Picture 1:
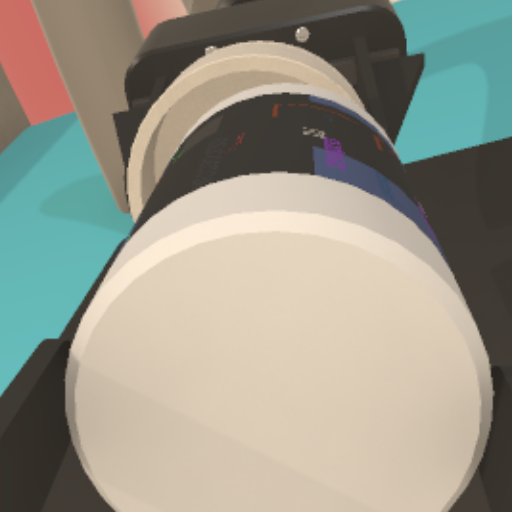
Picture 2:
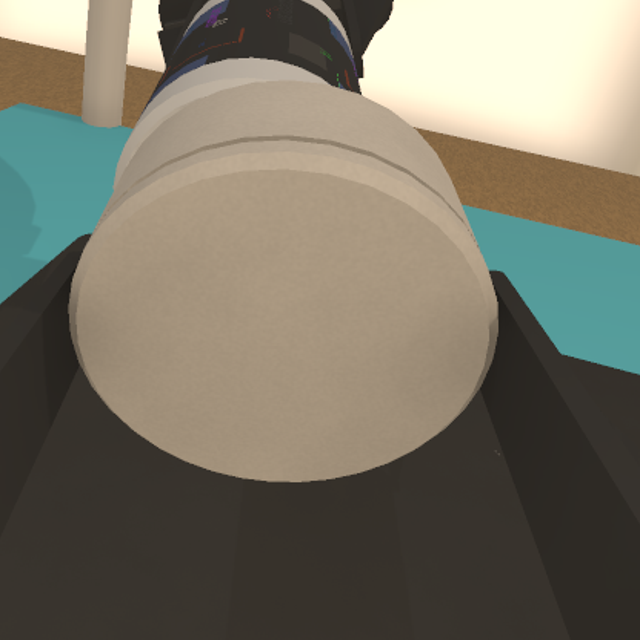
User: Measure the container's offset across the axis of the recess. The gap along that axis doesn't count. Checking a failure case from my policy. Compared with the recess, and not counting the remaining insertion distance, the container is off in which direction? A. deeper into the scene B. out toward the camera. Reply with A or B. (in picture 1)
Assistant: B

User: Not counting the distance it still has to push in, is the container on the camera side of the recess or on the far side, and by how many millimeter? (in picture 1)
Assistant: On the camera side, 1 mm.

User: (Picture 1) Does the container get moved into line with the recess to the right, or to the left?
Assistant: left

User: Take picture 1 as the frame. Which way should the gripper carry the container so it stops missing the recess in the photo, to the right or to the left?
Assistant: It should carry it to the left.
